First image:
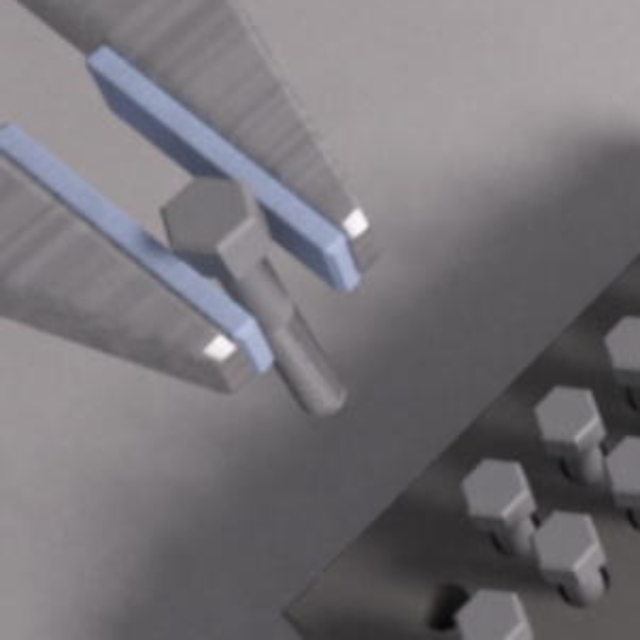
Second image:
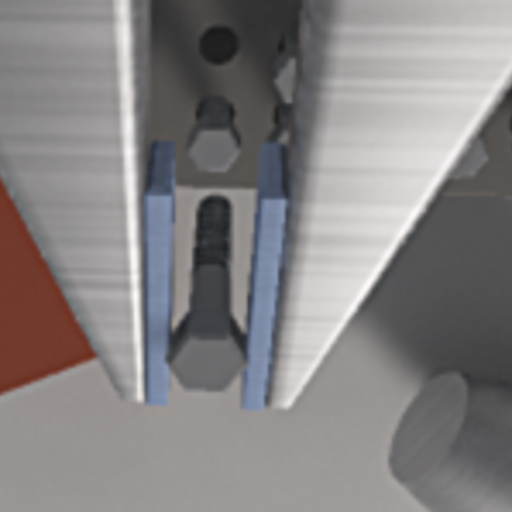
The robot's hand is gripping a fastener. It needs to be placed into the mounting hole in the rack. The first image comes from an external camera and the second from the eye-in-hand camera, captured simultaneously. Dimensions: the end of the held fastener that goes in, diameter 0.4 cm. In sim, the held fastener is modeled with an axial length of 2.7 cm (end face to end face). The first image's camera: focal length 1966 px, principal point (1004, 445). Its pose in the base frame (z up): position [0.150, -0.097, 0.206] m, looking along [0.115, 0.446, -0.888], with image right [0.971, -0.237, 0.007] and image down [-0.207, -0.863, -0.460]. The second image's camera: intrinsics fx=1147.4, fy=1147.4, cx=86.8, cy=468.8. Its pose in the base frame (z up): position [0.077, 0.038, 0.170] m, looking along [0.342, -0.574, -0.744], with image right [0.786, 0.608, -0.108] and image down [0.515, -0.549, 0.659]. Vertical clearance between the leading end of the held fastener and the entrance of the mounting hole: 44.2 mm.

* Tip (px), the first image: (322, 396)
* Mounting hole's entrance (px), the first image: (445, 607)
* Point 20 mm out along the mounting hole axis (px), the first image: (393, 524)
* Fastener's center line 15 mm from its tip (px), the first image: (263, 302)
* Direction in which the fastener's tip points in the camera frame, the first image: [-0.01, 0.46, 0.89]
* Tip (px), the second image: (215, 210)
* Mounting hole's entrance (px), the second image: (218, 45)
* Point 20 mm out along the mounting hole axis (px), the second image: (214, 109)
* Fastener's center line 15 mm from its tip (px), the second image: (211, 288)
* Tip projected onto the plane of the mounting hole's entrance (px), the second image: (223, 46)
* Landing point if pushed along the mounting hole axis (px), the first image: (451, 603)

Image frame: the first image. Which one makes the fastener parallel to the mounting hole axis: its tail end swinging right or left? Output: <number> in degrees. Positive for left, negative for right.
-0.1

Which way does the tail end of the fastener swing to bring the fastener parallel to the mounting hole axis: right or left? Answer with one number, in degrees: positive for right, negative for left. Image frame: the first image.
0.1

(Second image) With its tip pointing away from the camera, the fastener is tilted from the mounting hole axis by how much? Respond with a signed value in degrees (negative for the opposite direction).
0.0
